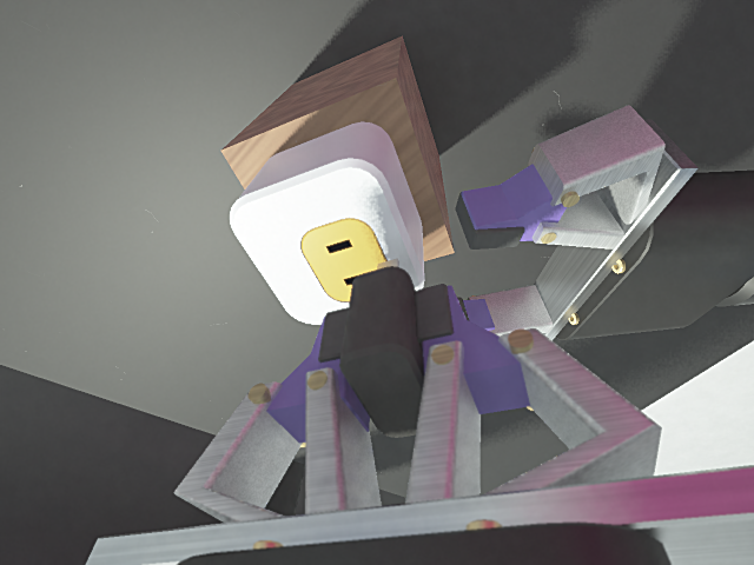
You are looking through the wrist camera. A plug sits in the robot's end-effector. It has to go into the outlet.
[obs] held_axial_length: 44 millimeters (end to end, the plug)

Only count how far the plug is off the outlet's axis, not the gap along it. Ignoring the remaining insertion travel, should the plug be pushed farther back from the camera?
No.
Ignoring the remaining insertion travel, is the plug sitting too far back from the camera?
Yes.
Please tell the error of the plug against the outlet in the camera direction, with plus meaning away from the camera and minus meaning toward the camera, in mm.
+2.0 mm
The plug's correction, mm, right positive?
-14.9 mm
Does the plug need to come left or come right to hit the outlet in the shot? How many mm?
Left, 14.9 mm
